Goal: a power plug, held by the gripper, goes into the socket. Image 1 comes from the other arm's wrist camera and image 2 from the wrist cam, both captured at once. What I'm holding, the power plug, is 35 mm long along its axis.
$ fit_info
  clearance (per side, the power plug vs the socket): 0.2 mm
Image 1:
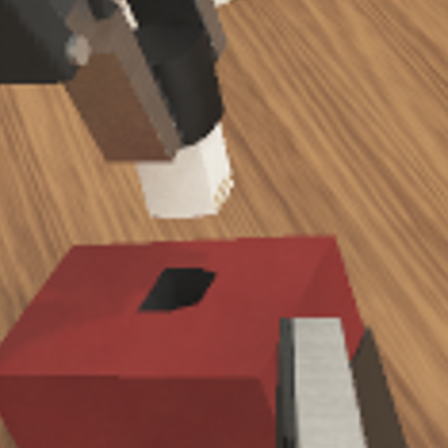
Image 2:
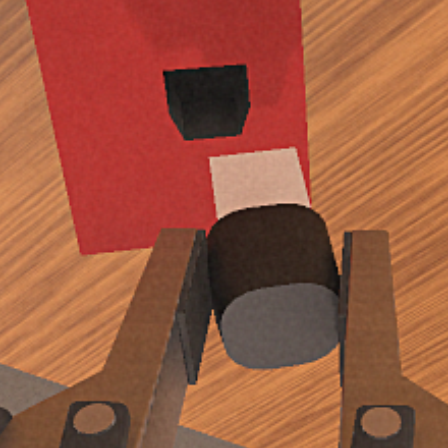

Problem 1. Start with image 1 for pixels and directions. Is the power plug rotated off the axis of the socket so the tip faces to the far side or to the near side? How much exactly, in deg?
4° to the far side
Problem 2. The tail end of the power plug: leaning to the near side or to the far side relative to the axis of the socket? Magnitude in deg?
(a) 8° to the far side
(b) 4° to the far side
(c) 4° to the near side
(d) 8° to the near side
c
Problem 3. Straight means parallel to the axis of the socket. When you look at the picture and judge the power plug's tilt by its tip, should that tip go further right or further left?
The tip should go further right.
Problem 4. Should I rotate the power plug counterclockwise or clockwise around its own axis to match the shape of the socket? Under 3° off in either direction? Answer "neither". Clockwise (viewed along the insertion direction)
neither
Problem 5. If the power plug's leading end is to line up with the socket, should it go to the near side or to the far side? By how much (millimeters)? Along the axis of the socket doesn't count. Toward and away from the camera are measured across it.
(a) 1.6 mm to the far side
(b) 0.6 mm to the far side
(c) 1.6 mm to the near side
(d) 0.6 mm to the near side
d
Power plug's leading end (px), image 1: (194, 198)
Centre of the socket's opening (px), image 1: (179, 289)
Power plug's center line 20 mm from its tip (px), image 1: (172, 112)
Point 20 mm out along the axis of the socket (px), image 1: (146, 209)
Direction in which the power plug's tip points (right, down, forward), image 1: [0.19, 0.75, 0.63]
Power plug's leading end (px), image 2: (255, 184)
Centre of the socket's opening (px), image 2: (209, 103)
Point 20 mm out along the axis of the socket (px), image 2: (216, 154)
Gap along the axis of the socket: 17.9 mm
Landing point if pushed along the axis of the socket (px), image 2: (246, 137)
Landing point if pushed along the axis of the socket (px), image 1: (221, 270)
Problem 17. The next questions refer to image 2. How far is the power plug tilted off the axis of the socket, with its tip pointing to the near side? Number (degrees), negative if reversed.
7
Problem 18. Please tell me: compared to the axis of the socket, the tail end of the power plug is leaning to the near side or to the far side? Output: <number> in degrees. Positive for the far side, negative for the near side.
7
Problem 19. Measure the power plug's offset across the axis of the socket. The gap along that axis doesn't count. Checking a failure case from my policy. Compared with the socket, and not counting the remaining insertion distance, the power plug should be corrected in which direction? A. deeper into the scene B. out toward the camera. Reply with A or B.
B
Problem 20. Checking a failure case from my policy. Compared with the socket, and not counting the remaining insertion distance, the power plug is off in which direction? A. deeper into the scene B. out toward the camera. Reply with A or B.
A
